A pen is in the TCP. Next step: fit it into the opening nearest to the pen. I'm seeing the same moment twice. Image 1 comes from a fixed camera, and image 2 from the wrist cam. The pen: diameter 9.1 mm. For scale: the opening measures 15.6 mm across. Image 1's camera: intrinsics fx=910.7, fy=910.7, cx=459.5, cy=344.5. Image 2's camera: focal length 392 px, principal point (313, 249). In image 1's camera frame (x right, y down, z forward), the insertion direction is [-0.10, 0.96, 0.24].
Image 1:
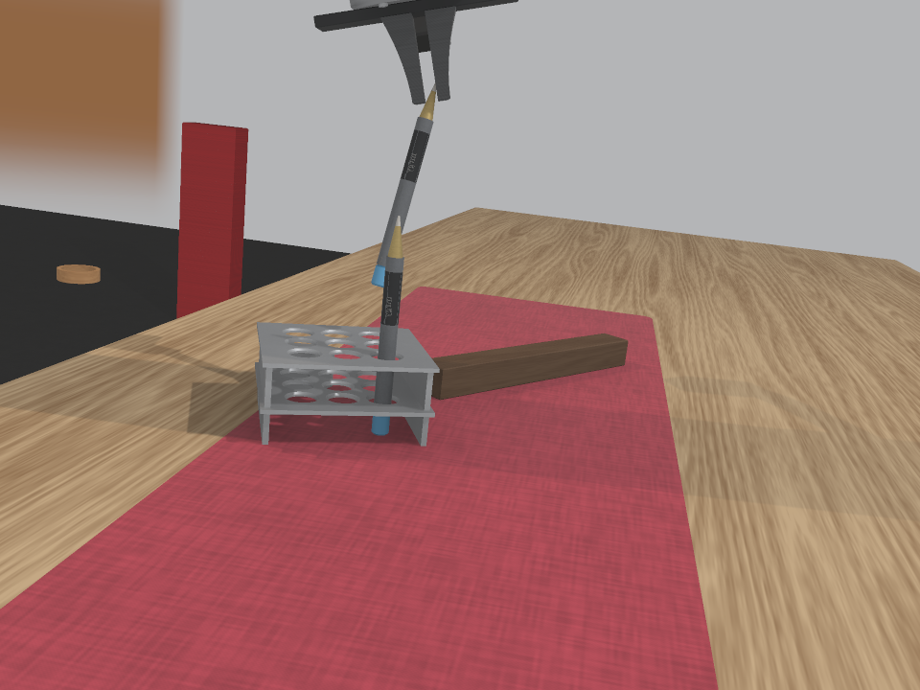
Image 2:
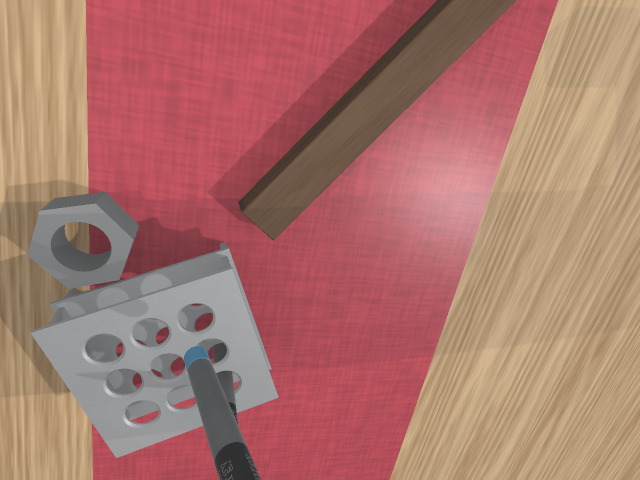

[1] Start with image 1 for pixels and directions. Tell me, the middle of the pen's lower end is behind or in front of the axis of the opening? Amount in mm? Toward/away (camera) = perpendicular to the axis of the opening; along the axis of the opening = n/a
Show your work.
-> Image 1: leading end at (378, 286), opening at (374, 335)
Image 2: leading end at (195, 355), opening at (196, 319)
Let g be the gap along the axis, d the offset away from image 1's camera, and s the offset to the right in image 1
s ≈ 0.1 mm
In image 1 it looks 27.3 mm out along the axis: 0.97 g + 0.24 d = 27.3
In image 2 it looks 14.3 mm out along the axis: 0.54 g - 0.83 d - 0.15 s = 14.3
Solving: g = 27.9 mm, d = 0.9 mm
Answer: behind, 0.9 mm

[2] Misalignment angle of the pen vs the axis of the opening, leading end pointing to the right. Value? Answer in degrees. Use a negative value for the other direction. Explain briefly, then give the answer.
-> Leading end at (378, 286)
50 mm back along its center line: (403, 198)
If it were straight, that would be at (386, 195)
The difference has a component of 17.6 px to the right
At about 1.84 px/mm, that's 17.6 / 1.84 = 9.6 mm
Its rear end leans asin(9.6 / 50) = 11° that way, so its leading end points to the left
Answer: -11

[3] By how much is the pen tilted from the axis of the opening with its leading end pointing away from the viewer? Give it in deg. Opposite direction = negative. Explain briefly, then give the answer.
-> If it were straight, the pen would be seen about 79° from end-on
It's seen about 88° from end-on
Its rear end leans 88 - 79 = 9° away from the viewer, so its leading end points toward the viewer
Answer: -9
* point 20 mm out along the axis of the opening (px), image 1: (377, 300)
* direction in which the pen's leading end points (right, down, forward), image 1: [-0.28, 0.96, 0.08]
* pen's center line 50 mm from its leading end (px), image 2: (223, 434)
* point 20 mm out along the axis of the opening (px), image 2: (195, 345)
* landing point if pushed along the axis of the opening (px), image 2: (195, 317)
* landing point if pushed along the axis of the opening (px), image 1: (374, 334)
